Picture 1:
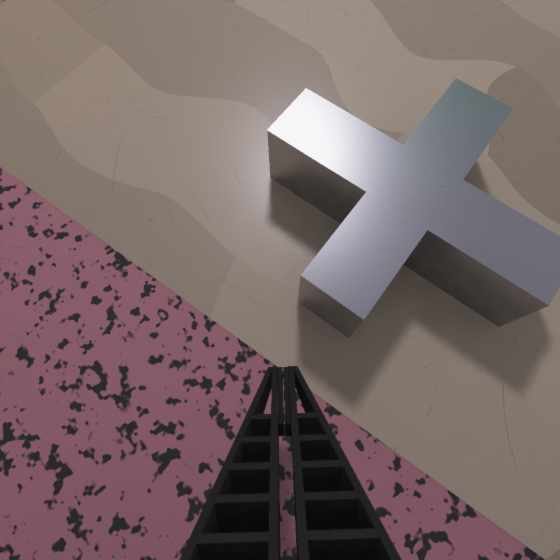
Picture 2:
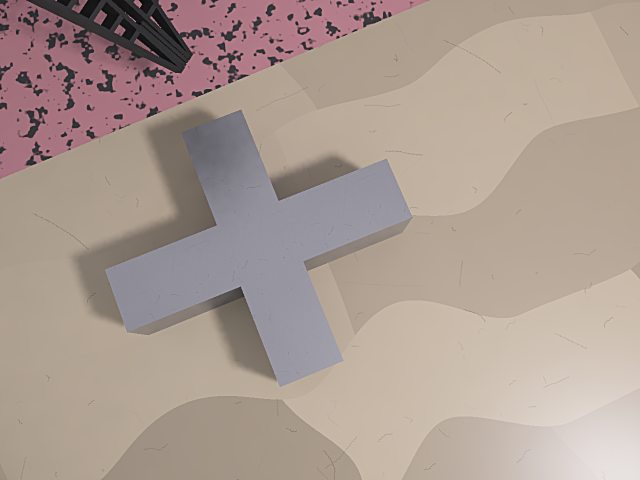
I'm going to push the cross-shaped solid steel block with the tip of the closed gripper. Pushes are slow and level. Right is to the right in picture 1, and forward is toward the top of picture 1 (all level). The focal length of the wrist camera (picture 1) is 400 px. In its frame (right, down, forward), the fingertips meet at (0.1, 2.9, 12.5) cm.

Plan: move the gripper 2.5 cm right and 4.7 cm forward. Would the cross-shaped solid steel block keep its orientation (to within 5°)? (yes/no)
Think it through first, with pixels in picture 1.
The push goes from (283, 372) to (353, 235).
In picture 1, it goes mostly up.
The center of mass is at (402, 207). Projected to the push's height, it's at (411, 192).
The push's line passes left of the center of mass.
Pushing up, left of the center of mass, turns it clockwise.
Answer: no

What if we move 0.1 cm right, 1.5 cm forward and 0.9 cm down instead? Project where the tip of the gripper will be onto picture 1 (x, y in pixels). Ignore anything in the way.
(284, 331)
